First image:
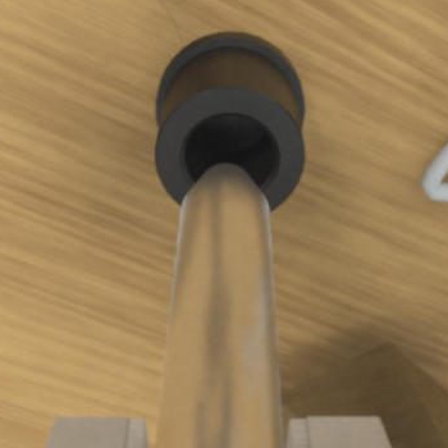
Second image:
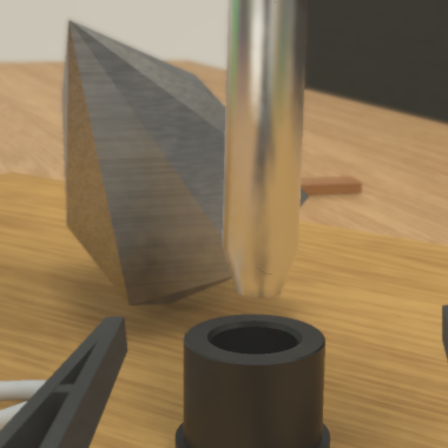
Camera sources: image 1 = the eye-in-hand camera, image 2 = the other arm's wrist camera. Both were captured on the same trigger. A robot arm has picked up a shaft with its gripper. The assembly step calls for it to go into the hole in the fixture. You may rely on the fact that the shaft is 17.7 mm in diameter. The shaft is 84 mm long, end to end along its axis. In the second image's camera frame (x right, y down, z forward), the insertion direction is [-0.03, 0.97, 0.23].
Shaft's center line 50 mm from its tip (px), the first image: (221, 358)
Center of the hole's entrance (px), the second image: (254, 336)
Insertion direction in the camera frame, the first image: [0.02, -0.62, 0.79]
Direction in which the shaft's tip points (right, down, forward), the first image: [0.02, -0.66, 0.75]
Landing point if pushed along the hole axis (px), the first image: (226, 160)
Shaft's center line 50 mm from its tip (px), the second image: (265, 76)
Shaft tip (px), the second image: (259, 291)
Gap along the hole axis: 11 mm
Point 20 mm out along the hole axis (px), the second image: (256, 255)
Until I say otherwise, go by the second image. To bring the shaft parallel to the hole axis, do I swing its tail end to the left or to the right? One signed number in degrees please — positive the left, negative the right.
1
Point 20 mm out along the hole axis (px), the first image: (229, 207)
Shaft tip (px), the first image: (225, 185)
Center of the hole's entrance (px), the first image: (229, 160)
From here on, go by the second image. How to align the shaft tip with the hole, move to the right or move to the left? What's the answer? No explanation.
Left
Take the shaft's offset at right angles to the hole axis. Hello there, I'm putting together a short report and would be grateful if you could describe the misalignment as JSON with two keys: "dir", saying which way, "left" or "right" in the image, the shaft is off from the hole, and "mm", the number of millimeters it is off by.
{"dir": "right", "mm": 1}
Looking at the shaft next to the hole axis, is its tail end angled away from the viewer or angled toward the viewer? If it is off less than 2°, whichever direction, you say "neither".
Away
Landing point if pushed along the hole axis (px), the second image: (258, 336)
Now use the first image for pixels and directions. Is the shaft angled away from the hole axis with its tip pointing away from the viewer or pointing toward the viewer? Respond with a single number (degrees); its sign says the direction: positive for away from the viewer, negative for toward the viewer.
-3
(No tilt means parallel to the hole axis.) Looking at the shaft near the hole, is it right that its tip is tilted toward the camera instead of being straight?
Yes
